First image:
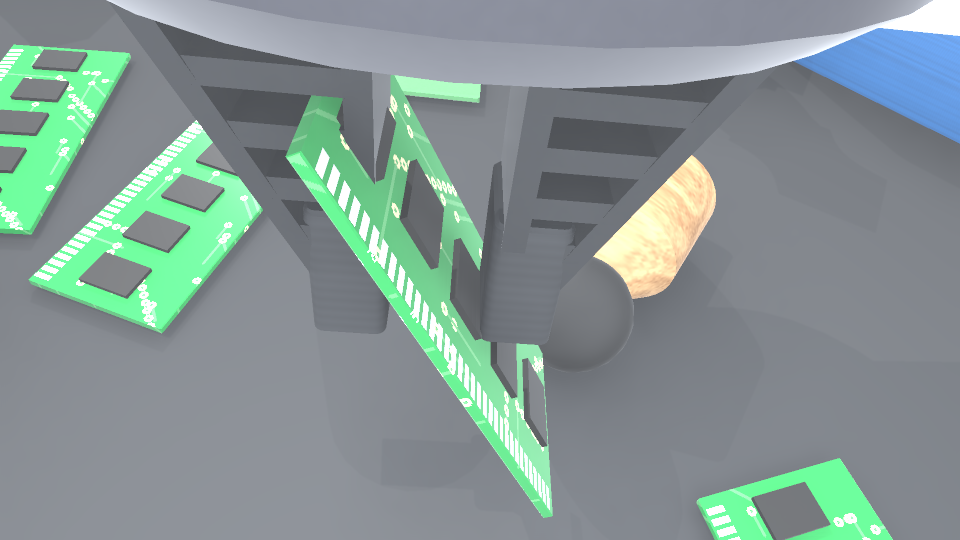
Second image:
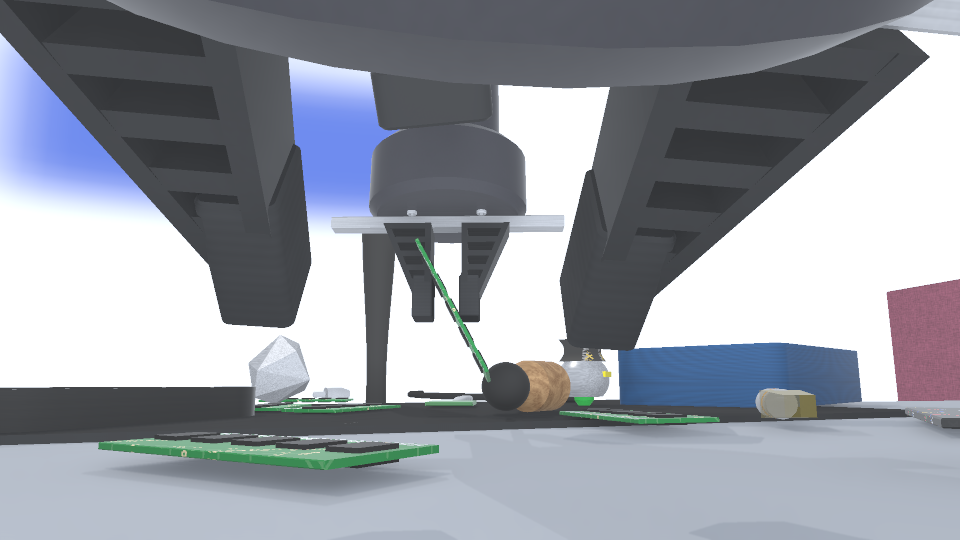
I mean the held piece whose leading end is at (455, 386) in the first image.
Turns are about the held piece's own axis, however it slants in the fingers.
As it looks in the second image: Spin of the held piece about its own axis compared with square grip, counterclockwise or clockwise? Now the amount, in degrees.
28° counterclockwise
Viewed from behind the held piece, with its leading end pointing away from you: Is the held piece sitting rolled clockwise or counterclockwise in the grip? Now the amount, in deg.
28° clockwise
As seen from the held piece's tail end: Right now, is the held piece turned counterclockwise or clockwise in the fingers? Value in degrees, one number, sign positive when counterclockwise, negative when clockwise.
-28
